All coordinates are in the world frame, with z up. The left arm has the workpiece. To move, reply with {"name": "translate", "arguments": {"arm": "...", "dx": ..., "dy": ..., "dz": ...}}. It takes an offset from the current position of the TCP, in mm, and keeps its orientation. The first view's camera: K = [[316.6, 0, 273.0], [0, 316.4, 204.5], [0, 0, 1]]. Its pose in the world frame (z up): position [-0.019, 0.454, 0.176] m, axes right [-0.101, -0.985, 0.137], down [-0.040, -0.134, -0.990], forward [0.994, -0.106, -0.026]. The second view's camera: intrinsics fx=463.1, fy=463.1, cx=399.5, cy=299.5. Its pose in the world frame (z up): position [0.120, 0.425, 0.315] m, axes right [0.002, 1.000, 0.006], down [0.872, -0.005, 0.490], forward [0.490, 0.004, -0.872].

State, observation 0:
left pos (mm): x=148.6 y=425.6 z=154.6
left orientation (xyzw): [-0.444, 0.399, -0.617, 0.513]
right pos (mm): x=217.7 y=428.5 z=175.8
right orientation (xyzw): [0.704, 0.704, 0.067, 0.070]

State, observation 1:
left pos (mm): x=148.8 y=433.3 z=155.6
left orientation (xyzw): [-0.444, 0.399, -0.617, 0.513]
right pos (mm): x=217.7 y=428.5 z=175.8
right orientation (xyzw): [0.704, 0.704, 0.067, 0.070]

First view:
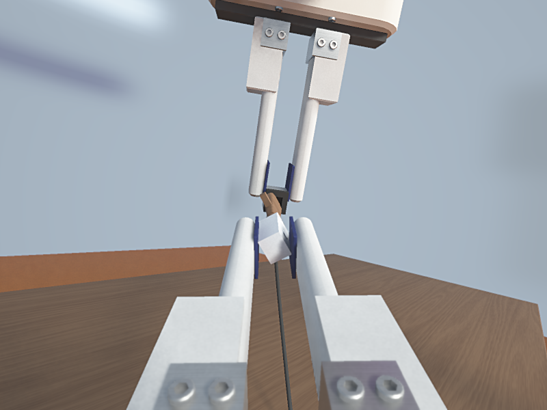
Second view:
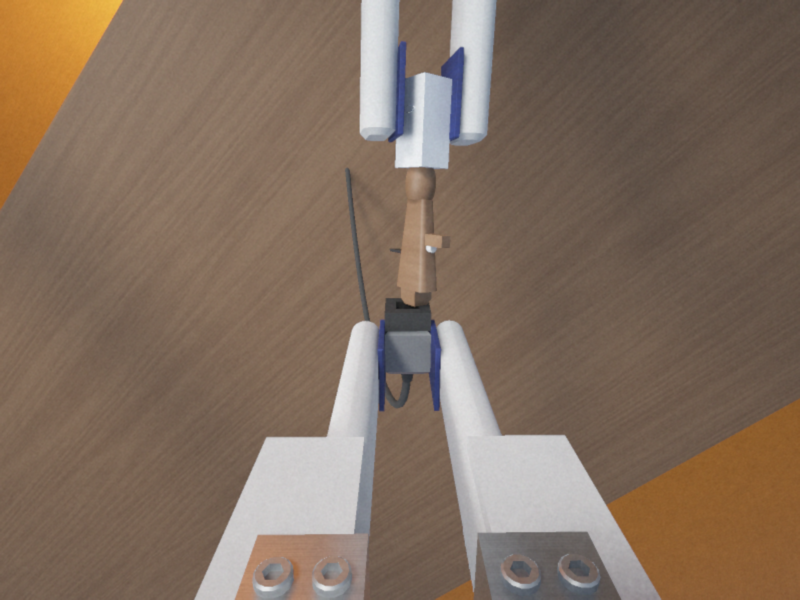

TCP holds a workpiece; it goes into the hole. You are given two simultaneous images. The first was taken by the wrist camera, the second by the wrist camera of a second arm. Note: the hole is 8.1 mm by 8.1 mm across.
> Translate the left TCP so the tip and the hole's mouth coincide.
{"name": "translate", "arguments": {"arm": "left", "dx": 0.7, "dy": -2.9, "dz": -0.5}}

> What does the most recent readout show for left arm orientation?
[-0.444, 0.399, -0.617, 0.513]
